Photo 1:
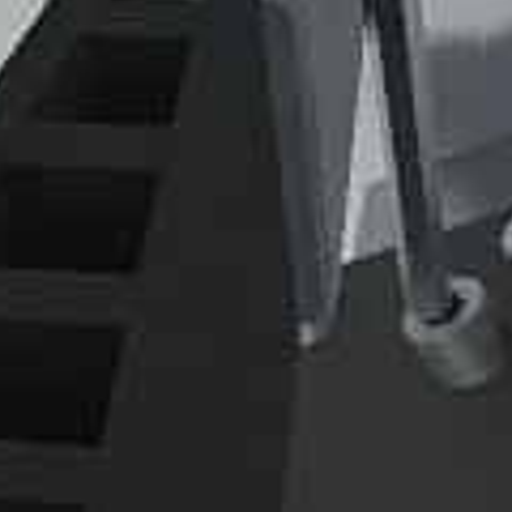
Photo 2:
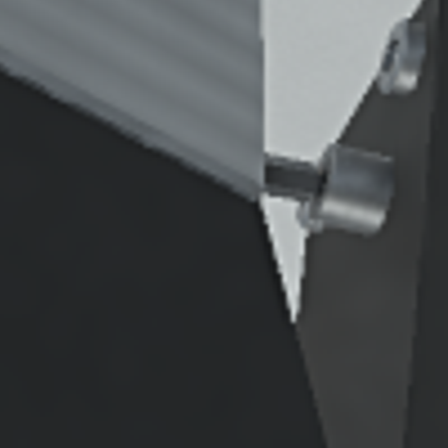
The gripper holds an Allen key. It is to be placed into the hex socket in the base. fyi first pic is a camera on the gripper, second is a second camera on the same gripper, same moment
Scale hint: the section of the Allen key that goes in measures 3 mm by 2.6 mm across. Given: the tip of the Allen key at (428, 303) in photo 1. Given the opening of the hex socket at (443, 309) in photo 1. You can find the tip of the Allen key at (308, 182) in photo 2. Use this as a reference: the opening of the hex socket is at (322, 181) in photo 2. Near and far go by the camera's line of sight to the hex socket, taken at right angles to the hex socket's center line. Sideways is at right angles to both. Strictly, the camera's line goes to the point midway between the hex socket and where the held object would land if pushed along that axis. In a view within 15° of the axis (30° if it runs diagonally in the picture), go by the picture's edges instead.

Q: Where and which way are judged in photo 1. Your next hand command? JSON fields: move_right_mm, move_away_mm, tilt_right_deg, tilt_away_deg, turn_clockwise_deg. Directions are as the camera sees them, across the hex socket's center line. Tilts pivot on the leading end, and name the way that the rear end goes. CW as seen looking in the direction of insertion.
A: {"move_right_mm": 0.6, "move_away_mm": -0.3, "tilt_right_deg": -11, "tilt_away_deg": 33, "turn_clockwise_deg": -3}

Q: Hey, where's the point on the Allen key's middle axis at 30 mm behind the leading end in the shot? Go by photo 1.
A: (399, 71)

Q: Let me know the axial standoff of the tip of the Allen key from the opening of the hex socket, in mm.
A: 1 mm

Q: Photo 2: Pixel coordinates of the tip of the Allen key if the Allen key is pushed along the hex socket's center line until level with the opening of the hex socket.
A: (319, 185)

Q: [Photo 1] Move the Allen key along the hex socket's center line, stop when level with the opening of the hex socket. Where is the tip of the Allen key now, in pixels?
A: (434, 311)
